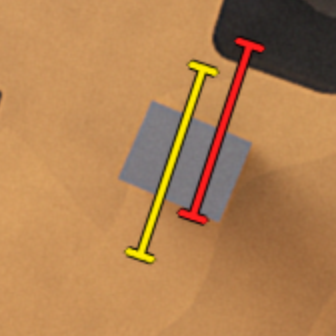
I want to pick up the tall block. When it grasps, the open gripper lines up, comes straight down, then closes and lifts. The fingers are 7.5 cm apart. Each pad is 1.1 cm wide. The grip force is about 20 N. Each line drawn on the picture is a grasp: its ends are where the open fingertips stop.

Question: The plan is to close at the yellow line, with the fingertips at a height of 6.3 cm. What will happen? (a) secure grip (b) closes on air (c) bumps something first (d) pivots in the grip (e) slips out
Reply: a
